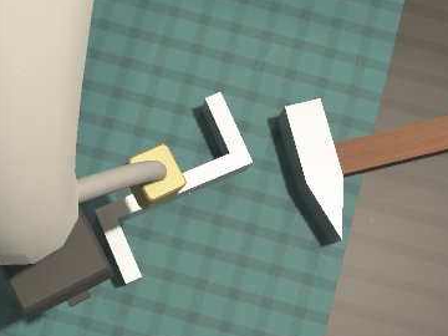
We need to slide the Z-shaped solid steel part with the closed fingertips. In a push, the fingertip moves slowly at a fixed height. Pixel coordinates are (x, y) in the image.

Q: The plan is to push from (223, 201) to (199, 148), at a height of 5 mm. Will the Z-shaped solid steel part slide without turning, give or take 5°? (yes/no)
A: no
